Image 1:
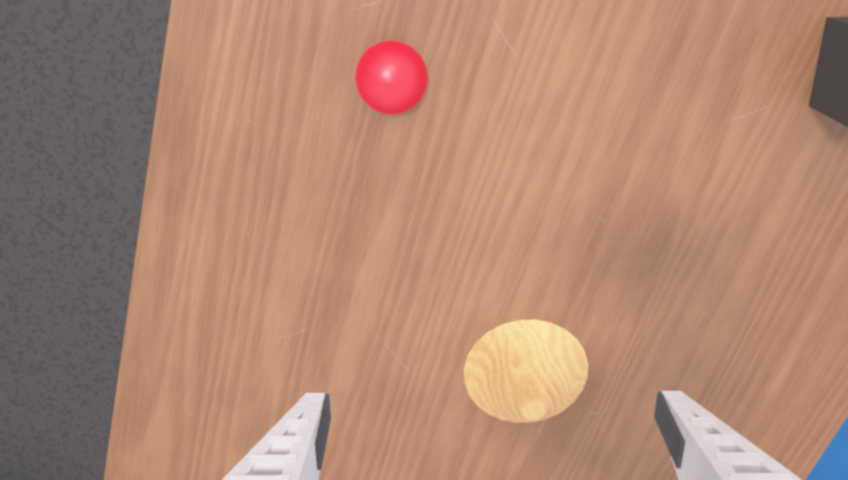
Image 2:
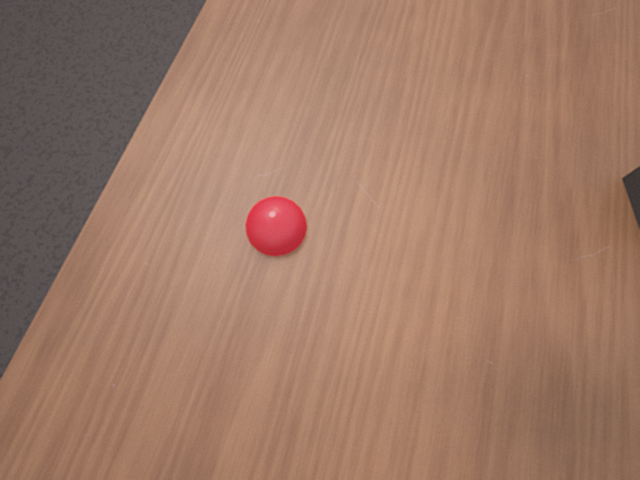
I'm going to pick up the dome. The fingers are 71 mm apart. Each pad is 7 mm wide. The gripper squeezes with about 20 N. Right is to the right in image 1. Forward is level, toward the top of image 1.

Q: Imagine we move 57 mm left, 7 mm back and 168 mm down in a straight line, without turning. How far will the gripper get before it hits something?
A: All the way
